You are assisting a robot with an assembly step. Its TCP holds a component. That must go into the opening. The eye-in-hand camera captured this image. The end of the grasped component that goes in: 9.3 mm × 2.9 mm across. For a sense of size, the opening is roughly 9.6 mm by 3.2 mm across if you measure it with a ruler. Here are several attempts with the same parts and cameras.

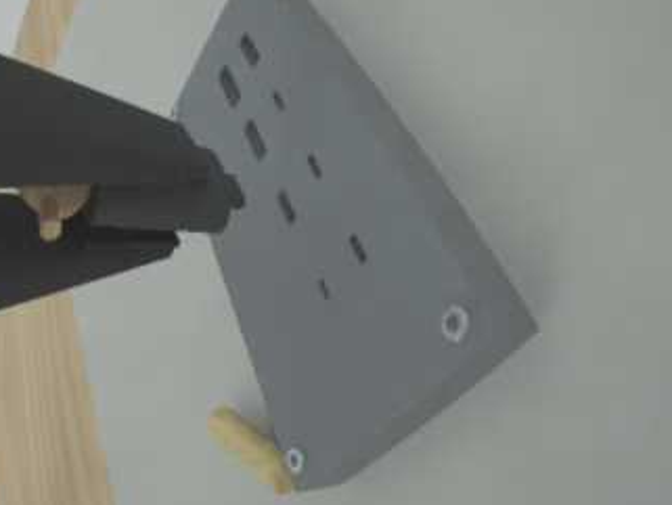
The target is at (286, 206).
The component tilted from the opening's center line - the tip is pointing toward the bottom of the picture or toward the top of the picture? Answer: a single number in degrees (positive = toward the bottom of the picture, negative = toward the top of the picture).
-3
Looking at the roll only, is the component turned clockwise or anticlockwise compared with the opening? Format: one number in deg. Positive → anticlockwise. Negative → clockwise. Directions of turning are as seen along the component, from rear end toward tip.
4
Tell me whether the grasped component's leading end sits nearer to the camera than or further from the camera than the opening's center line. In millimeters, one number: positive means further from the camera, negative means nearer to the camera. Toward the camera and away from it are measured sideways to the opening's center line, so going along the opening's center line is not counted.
2
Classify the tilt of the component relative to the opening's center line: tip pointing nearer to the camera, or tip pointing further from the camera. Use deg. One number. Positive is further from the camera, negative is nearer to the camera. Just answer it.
-2
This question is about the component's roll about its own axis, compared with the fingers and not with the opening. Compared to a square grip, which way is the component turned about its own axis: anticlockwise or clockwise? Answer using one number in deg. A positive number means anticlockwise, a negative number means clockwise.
0

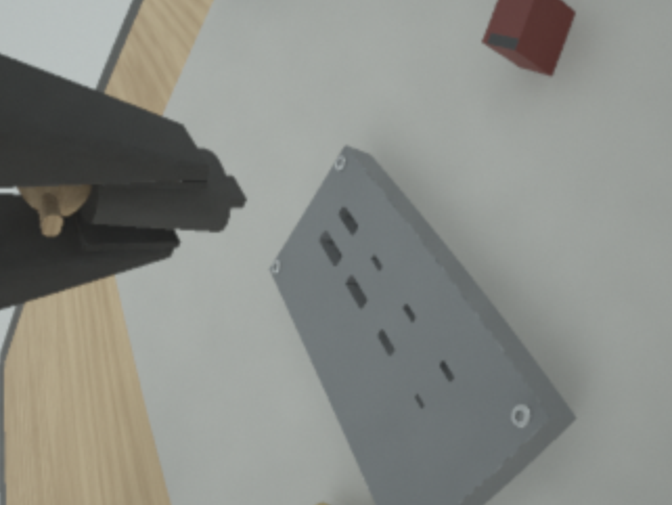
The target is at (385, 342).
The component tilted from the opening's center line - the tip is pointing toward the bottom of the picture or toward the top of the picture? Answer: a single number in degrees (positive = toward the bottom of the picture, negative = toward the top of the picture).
-10
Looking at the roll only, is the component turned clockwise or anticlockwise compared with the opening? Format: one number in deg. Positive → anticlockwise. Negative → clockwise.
-3
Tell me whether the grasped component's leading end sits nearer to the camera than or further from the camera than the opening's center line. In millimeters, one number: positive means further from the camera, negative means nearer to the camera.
-17
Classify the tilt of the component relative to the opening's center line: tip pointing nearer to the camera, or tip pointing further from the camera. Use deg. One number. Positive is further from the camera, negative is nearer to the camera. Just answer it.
2
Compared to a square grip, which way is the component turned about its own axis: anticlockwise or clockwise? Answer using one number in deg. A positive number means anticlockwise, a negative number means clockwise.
4

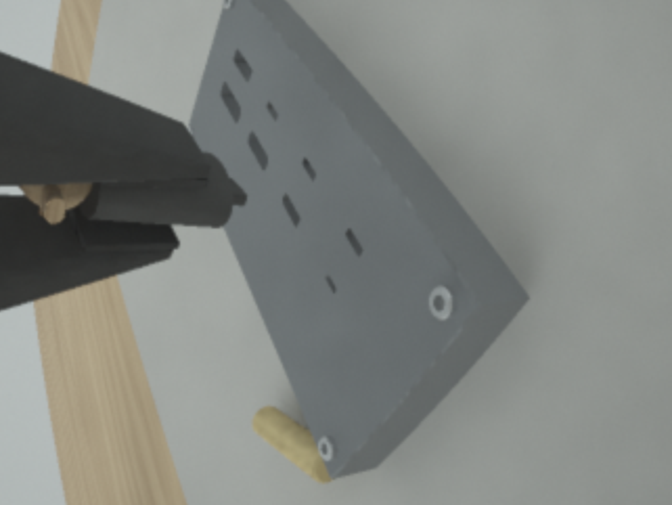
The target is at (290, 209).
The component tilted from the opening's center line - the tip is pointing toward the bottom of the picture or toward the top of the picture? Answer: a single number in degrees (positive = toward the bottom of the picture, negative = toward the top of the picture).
4
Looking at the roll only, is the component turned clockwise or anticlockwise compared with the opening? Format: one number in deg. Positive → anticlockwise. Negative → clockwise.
14
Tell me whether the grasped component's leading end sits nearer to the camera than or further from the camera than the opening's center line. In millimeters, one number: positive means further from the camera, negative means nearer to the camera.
-5
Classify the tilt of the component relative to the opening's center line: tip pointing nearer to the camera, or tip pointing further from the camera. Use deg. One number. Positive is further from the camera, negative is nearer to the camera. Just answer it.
4
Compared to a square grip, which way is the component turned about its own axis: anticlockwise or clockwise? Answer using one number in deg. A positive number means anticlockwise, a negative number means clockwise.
14

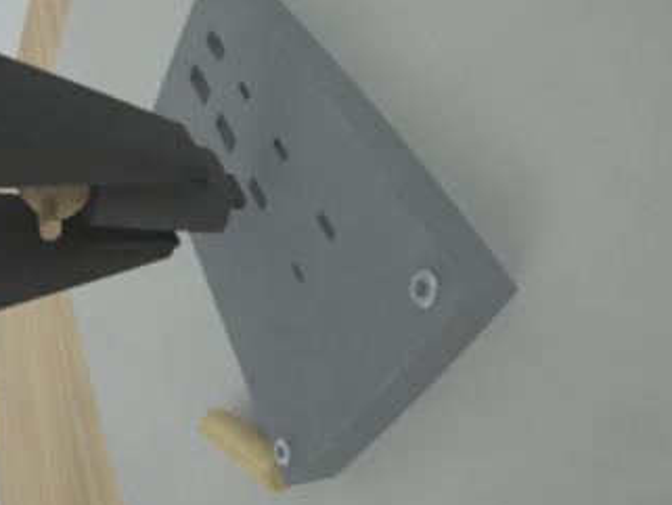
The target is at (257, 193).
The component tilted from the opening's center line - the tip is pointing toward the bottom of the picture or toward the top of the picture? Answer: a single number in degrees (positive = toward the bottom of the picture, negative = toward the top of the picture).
0
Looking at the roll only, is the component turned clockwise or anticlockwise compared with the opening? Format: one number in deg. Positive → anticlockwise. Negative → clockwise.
0
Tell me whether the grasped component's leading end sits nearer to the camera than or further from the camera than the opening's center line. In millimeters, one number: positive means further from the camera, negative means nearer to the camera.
0
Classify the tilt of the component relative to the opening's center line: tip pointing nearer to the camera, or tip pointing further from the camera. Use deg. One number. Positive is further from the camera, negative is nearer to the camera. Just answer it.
0
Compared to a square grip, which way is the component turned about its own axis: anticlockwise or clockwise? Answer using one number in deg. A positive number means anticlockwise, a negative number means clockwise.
0

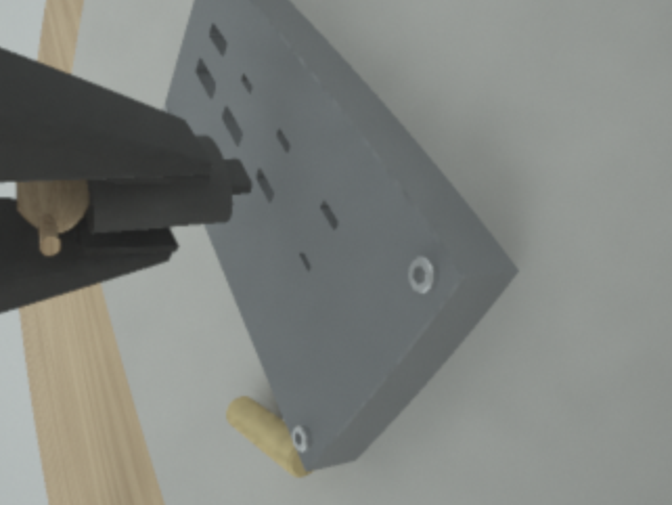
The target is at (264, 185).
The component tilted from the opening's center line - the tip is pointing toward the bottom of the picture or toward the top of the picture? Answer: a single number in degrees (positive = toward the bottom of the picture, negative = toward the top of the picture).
-5
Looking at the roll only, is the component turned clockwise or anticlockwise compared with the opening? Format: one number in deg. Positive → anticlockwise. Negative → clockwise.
0
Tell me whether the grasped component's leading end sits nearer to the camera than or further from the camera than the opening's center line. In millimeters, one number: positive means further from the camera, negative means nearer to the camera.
-4
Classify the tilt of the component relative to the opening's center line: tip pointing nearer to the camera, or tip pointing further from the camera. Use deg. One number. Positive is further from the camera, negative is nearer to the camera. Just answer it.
-4
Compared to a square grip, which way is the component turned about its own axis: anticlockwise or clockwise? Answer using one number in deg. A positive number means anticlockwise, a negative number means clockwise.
0
